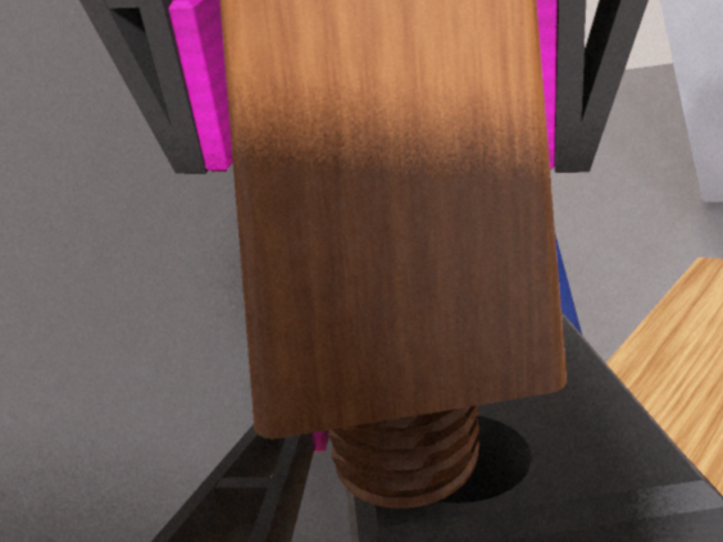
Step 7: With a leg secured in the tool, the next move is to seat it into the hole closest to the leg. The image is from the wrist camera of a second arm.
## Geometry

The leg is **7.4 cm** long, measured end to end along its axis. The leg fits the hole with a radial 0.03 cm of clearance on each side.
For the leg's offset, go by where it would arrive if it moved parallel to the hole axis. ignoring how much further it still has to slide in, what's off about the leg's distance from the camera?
it's too close
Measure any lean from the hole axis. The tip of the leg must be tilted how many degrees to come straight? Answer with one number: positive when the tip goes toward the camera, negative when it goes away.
+9°
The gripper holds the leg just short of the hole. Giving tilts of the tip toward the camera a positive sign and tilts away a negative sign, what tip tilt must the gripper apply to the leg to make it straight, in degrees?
+9°
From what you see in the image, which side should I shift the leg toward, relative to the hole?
The right
